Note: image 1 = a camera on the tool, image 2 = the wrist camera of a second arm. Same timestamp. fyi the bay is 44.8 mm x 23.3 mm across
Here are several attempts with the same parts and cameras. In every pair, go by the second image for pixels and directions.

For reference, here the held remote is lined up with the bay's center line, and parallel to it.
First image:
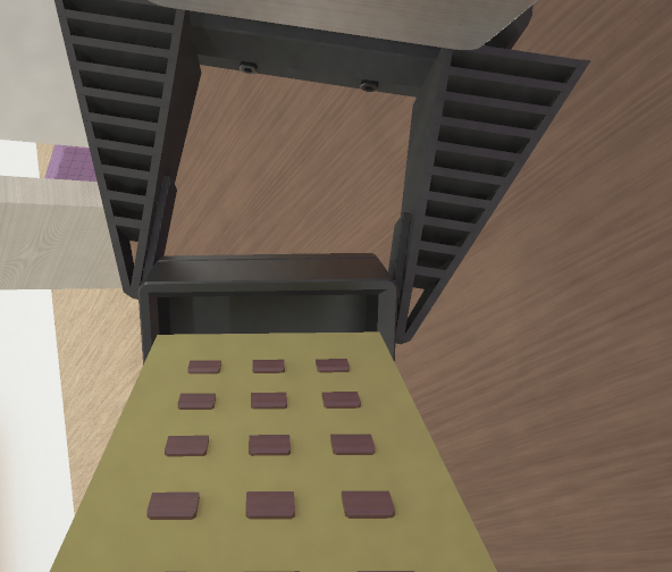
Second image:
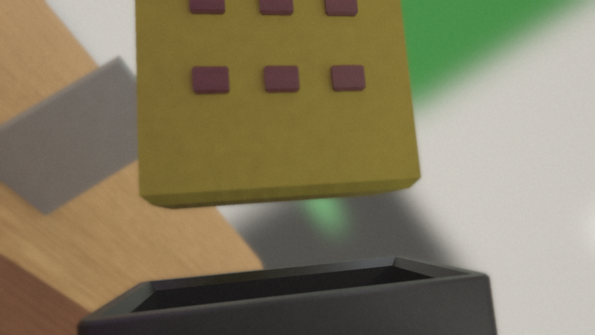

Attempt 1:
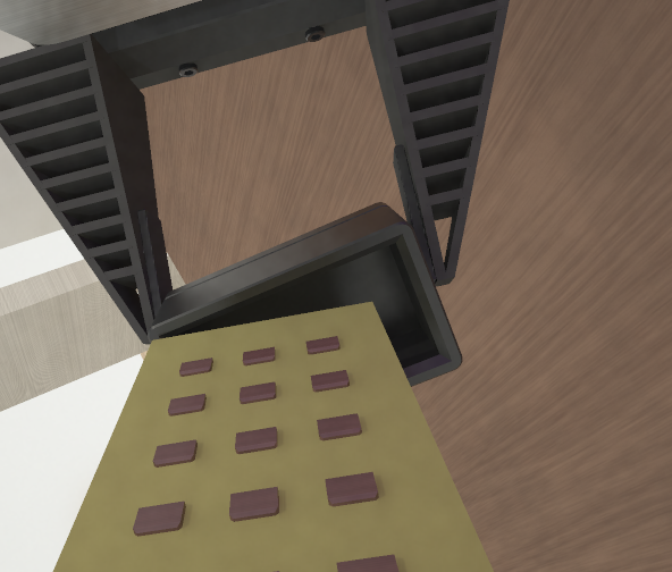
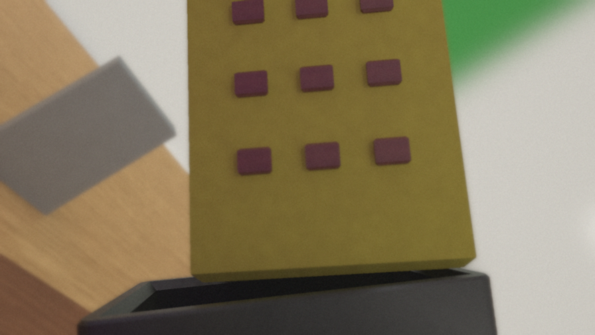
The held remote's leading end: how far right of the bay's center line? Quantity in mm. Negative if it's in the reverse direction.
7.0

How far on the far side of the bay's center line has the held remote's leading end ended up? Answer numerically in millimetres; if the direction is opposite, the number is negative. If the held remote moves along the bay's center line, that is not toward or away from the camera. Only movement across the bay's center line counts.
1.2

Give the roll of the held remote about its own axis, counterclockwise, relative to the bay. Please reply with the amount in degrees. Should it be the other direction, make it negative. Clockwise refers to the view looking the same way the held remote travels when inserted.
-13

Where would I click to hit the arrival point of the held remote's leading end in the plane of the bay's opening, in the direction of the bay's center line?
(330, 273)

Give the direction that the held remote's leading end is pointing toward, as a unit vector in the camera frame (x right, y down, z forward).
[0.06, 0.98, -0.17]

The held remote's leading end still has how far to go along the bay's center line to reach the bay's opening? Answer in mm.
0.7 mm

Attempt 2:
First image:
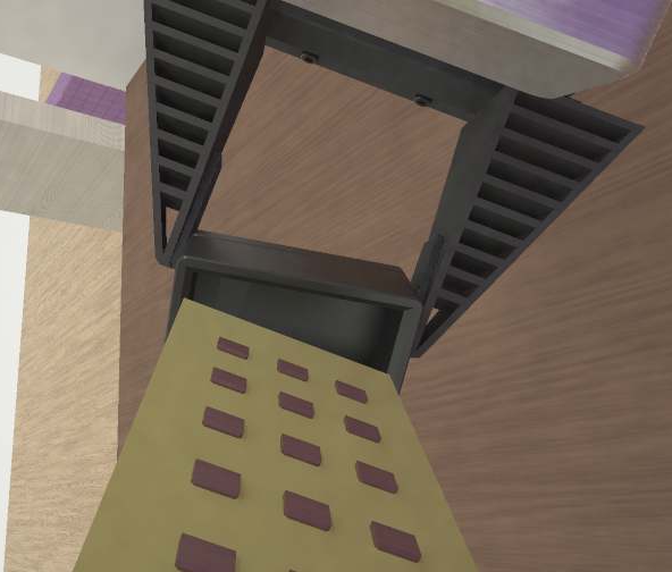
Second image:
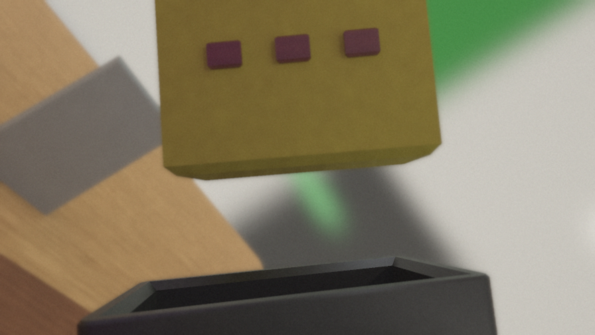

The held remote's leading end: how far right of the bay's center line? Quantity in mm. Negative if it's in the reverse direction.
3.9

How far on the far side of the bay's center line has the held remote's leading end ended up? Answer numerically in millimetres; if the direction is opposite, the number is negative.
0.4

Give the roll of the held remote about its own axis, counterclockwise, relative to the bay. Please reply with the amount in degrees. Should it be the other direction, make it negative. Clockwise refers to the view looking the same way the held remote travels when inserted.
-11

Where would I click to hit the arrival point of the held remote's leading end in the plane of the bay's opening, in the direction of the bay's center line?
(312, 276)

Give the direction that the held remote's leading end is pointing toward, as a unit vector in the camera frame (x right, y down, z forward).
[0.08, 0.99, -0.08]

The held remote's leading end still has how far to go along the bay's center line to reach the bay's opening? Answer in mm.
17.3 mm
